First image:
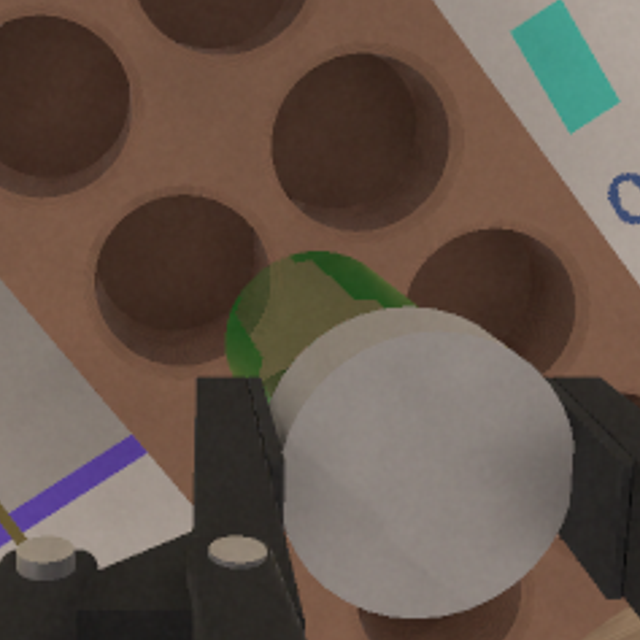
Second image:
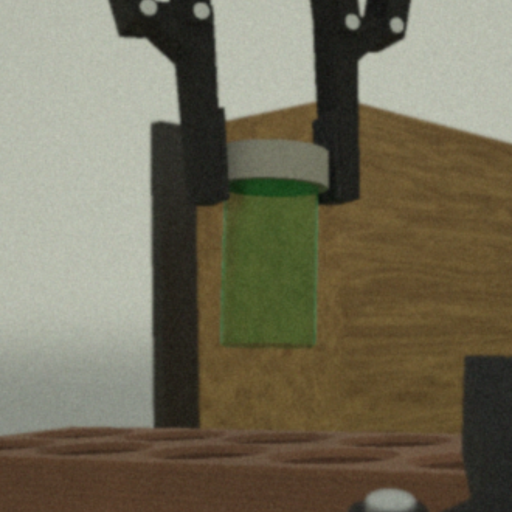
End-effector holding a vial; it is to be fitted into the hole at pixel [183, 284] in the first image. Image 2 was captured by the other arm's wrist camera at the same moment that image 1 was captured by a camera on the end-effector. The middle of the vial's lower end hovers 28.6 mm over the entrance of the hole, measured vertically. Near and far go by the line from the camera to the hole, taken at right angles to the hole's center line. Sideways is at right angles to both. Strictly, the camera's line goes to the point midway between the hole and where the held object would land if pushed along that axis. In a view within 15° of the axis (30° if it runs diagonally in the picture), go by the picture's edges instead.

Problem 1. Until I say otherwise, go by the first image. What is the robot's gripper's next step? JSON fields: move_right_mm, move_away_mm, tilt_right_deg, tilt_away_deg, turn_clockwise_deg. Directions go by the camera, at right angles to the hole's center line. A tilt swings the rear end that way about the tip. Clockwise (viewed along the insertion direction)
{"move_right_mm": -16.0, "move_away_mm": -8.8, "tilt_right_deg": -3, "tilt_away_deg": -1, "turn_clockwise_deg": 0}
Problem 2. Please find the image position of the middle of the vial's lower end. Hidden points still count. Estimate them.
(312, 337)
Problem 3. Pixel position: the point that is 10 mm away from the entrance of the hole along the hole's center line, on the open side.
(187, 298)
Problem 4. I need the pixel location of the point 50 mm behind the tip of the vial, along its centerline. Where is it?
(407, 453)
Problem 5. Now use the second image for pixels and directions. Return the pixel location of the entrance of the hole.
(207, 451)
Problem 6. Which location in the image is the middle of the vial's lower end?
(267, 347)
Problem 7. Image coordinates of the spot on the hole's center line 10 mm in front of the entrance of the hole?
(206, 415)
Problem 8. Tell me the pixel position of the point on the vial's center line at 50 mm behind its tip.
(271, 177)
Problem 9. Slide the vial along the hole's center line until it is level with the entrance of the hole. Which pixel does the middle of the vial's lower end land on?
(270, 447)
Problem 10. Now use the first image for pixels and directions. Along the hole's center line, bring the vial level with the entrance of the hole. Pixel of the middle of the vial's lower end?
(285, 292)
